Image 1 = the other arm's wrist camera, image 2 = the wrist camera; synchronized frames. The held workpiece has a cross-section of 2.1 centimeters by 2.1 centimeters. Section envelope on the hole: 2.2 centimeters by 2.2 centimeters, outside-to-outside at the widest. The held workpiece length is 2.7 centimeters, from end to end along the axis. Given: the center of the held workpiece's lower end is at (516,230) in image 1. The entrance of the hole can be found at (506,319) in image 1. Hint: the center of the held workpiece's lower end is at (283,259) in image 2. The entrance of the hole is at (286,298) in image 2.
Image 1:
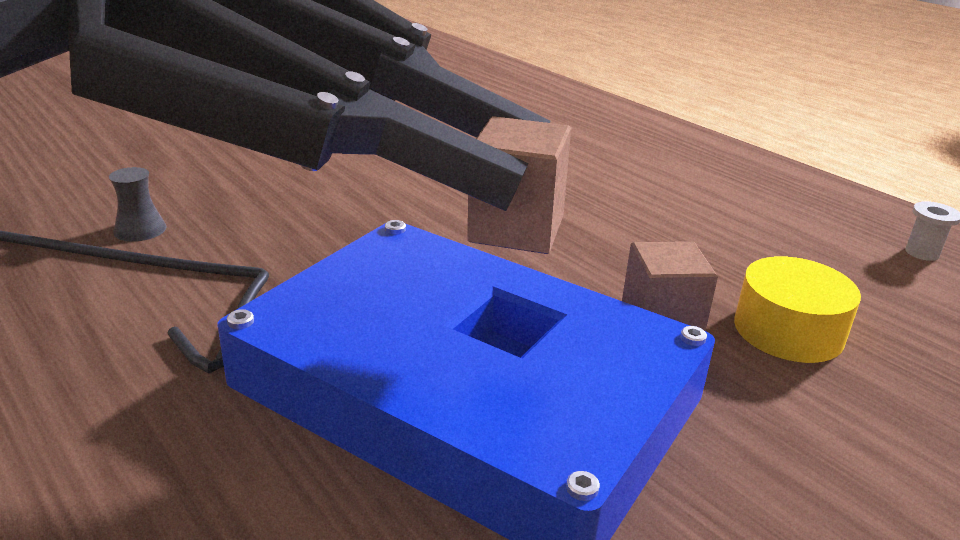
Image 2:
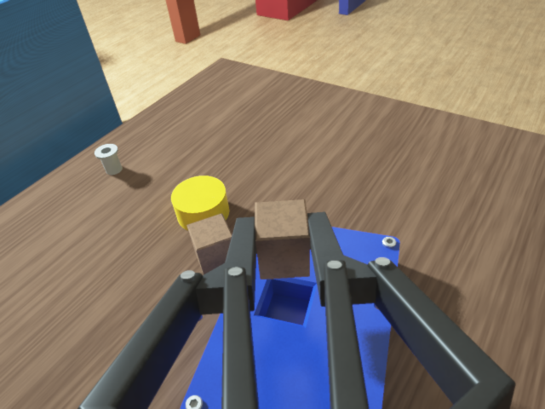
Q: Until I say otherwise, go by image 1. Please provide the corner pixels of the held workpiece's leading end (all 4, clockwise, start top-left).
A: (489,208), (560,218), (546,254), (470,242)
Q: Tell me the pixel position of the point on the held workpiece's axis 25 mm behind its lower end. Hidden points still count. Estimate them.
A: (521,140)
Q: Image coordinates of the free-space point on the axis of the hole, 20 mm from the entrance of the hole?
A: (510,258)
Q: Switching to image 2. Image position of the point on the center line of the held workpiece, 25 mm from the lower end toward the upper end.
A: (281,220)
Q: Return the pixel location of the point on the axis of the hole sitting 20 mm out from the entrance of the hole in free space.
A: (283,274)
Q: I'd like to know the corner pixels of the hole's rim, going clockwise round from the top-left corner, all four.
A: (271,276), (313,285), (302,323), (257,313)
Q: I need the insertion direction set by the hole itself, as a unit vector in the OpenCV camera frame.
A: [0.08, 0.72, 0.69]
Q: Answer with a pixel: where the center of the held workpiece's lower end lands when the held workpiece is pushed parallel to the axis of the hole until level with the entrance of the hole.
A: (286,296)
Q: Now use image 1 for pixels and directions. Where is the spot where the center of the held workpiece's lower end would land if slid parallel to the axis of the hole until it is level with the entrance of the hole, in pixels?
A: (510,321)
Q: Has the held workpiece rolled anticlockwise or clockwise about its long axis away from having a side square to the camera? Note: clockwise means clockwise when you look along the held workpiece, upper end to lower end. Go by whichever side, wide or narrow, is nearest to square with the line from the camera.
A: Clockwise
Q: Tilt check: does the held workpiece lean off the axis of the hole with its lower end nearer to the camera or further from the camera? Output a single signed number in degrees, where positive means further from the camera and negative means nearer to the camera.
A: +1
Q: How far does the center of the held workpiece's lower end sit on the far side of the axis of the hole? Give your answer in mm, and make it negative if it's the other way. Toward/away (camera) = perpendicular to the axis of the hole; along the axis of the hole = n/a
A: -1
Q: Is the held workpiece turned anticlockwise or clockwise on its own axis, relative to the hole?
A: Anticlockwise
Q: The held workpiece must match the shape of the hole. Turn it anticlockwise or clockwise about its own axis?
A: Clockwise
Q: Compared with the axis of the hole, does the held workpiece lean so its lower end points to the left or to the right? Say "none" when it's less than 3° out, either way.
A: none
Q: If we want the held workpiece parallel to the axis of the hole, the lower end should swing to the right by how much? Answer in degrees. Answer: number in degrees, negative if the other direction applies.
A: -1
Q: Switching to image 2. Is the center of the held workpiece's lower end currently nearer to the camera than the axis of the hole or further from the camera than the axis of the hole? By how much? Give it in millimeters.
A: Further, 1 mm
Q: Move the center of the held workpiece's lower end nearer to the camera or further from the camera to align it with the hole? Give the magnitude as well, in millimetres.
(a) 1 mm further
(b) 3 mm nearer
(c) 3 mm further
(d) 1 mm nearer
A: d
